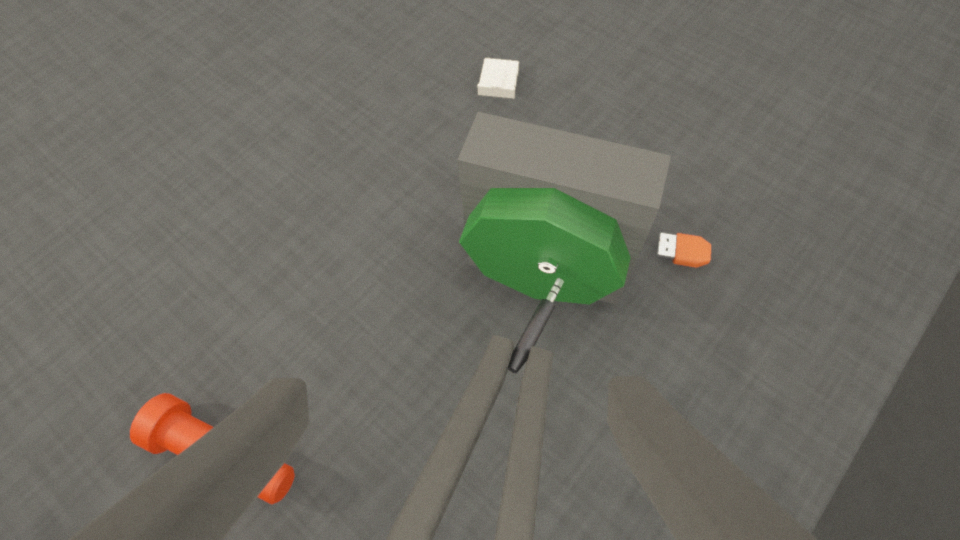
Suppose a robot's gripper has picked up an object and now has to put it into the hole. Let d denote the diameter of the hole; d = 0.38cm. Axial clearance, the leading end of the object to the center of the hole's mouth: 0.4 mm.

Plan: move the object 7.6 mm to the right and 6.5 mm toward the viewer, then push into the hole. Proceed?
No. That move goes the wrong way. Tilt the object's tail end 10 degrees to the right and 4 degrees away from the viewer, pivoting on its tip. Move the object 7.6 mm to the left and 6.5 mm toward the viewer. Then guide it straight in.
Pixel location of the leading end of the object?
(560, 280)
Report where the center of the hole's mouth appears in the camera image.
(546, 268)
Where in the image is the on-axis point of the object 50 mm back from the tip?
(512, 369)
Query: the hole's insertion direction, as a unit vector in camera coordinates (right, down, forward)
[0.31, -0.85, 0.42]
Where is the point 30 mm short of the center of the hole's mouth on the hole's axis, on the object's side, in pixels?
(528, 327)
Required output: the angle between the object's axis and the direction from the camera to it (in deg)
60 degrees
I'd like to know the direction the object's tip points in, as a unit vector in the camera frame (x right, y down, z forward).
[0.47, -0.76, 0.45]
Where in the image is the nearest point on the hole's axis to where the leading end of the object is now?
(546, 269)
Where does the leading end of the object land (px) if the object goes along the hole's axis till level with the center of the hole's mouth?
(560, 279)
